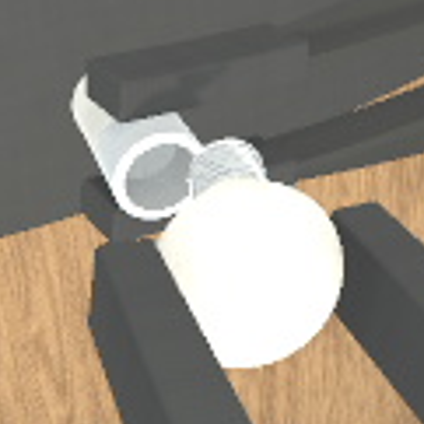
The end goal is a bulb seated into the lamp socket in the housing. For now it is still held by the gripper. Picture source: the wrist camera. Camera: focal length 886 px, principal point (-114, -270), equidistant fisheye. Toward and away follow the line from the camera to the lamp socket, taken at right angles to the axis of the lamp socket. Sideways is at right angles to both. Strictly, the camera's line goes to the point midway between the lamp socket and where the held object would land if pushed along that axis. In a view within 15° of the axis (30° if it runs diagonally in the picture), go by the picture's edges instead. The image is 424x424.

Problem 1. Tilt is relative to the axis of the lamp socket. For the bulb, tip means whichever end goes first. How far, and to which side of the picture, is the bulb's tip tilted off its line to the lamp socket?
14° to the right
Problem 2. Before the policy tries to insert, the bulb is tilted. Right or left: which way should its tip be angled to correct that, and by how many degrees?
Left, 14 degrees
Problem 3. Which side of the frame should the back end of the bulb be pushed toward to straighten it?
Right
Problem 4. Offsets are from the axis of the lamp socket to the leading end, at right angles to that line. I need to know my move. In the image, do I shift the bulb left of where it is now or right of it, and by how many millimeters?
Left of it, 9 mm
